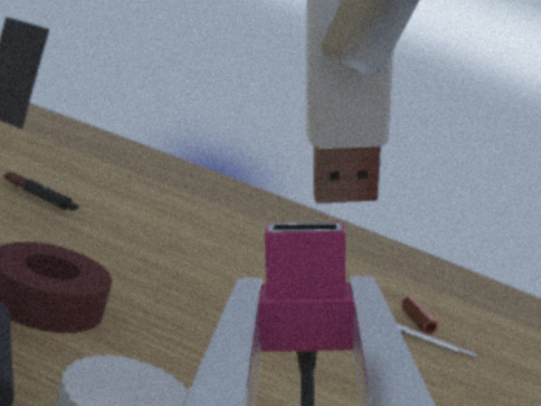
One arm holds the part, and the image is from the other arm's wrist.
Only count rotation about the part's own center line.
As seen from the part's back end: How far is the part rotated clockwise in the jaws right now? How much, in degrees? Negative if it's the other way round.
-11
